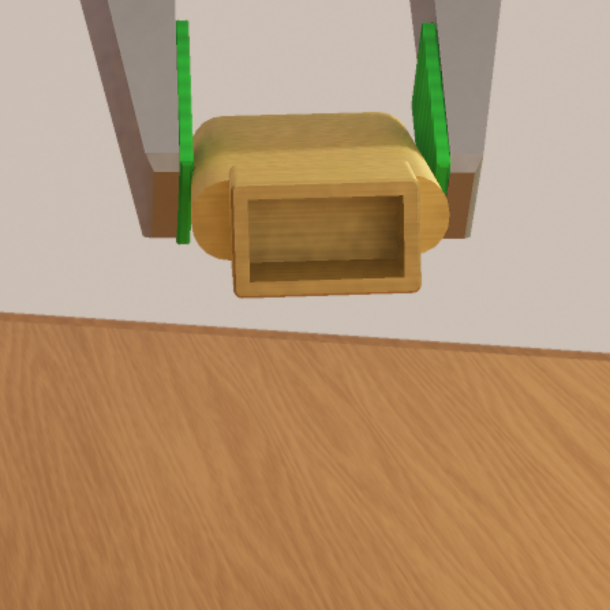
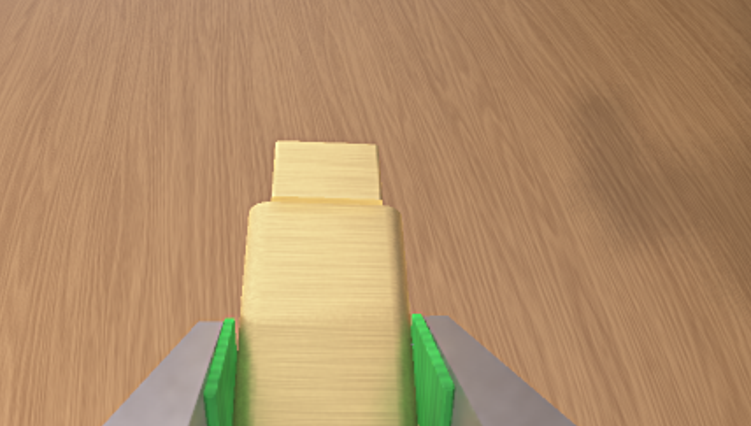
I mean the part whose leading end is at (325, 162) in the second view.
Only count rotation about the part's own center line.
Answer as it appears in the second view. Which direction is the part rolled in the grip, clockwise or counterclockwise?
Clockwise
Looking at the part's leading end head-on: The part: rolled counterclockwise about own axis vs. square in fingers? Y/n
Yes
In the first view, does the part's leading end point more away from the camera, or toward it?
Toward
